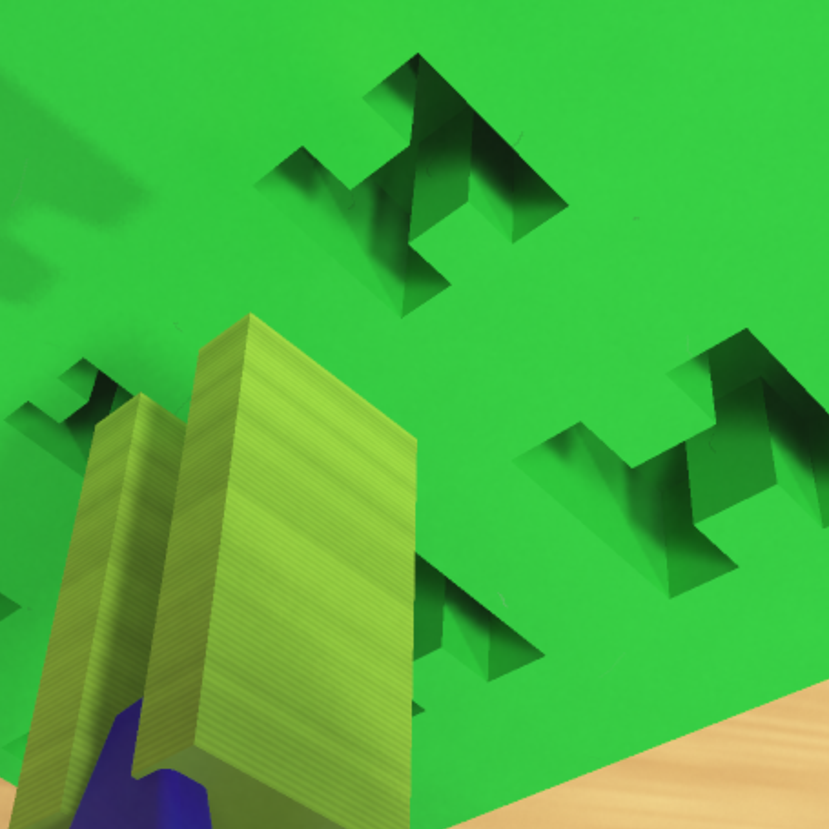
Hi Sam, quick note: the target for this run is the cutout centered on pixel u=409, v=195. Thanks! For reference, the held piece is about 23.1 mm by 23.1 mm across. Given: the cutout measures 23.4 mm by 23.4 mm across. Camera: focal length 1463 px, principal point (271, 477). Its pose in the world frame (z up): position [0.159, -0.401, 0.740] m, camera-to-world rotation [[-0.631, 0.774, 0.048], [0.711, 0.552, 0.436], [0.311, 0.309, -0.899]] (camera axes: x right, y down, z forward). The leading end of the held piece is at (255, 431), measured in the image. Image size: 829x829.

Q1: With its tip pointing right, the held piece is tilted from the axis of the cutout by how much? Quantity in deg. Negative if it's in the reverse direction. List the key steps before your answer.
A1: Tip at (255, 431)
30 mm back along its center line: (225, 681)
If it were straight, that would be at (208, 669)
The difference has a component of 18.3 px right
At about 11.44 px/mm, that's 18.3 / 11.44 = 1.6 mm
Its tail end leans asin(1.6 / 30) = 3° that way, so its tip points left
Answer: -3
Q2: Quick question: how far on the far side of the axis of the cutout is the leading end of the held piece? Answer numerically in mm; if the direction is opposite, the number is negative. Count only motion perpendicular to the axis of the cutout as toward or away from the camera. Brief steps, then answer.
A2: Tip at (255, 431), cutout at (409, 195)
Gap along the axis ≈ 23.1 mm
Pushed straight in, it lands at (283, 290)
Its miss has a component of 111.9 px away from the camera
Scale that way ≈ 7.48 px/mm
Offset = 111.9 / 7.48 = 15.0 mm
Answer: +15.0
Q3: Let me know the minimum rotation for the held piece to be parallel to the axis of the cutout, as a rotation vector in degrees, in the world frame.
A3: [3, 0, -2]
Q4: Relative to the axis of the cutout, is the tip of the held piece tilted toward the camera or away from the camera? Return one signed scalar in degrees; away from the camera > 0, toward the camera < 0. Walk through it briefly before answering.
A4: If it were straight, the held piece would be seen about 45° from end-on
It's seen about 47° from end-on
Its tail end leans 47 - 45 = 2° away from the camera, so its tip points toward the camera
Answer: -2
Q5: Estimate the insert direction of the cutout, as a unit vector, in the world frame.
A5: [-0.60, 0.00, -0.80]
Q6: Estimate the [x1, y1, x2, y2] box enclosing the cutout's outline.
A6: [268, 55, 553, 316]
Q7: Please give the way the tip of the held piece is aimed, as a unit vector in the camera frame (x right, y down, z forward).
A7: [0.08, -0.75, 0.66]
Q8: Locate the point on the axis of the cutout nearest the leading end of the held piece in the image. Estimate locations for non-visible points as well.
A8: (393, 338)
